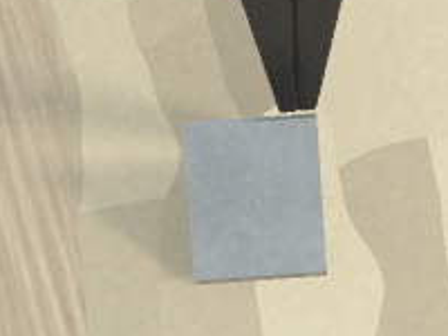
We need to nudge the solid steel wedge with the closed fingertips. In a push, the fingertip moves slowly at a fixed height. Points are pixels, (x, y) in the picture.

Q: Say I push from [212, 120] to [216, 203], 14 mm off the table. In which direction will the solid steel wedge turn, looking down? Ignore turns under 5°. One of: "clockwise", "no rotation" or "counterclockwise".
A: counterclockwise

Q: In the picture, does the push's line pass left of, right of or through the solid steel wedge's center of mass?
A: Left of it

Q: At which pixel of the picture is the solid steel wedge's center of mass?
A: [254, 196]

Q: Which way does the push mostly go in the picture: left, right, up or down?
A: down
